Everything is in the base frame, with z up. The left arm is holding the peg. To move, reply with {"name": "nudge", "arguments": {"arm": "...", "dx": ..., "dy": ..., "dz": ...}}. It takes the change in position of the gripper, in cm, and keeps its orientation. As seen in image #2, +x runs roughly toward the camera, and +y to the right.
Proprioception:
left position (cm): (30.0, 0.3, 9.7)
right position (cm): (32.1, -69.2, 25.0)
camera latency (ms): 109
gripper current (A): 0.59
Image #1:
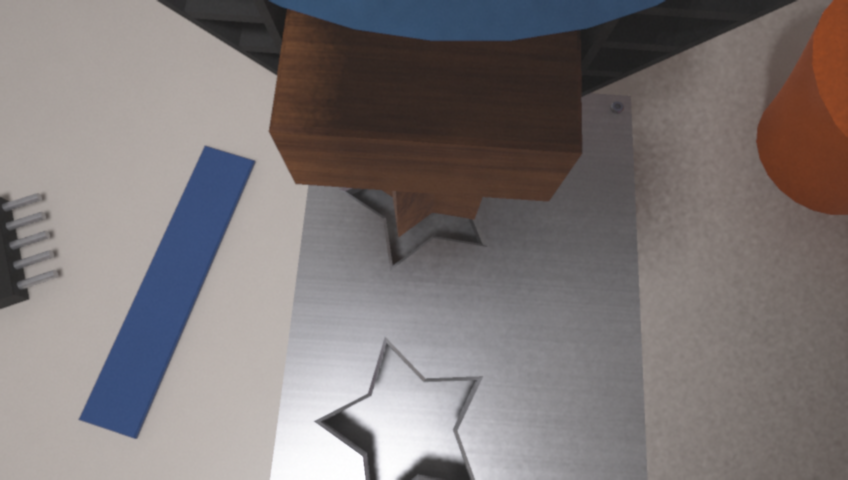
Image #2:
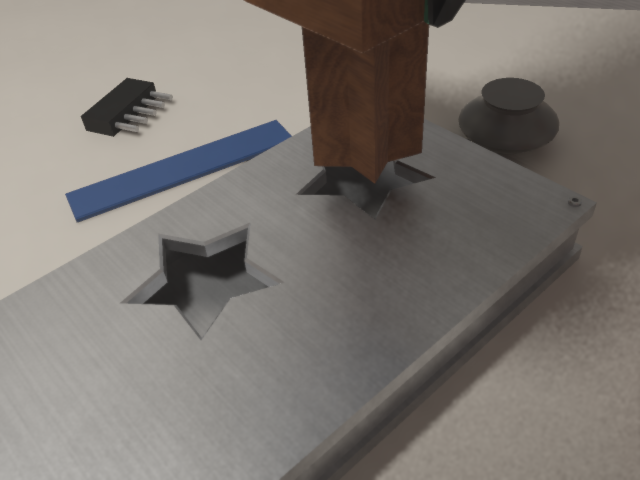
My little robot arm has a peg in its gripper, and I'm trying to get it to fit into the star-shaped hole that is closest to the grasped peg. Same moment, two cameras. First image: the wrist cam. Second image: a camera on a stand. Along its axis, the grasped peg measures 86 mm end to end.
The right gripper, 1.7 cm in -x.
{"name": "nudge", "arguments": {"arm": "right", "dx": -1.7, "dy": 0.0, "dz": 0.0}}
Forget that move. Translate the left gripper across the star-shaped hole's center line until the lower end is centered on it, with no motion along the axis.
{"name": "nudge", "arguments": {"arm": "left", "dx": 0.1, "dy": -0.1, "dz": 0.0}}
